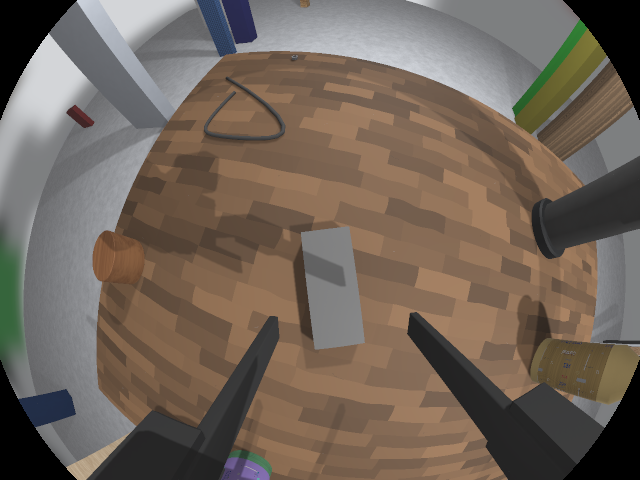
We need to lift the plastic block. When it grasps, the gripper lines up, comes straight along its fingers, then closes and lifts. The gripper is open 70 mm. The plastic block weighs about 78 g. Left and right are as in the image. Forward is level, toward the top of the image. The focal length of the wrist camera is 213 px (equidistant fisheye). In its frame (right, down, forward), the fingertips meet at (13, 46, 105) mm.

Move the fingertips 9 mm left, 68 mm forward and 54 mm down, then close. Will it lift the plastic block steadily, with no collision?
No

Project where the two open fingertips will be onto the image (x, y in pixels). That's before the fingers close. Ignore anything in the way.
(284, 230) and (369, 229)

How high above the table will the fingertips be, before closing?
25 mm

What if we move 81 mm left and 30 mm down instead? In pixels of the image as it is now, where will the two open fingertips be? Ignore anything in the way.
(188, 308) and (273, 317)
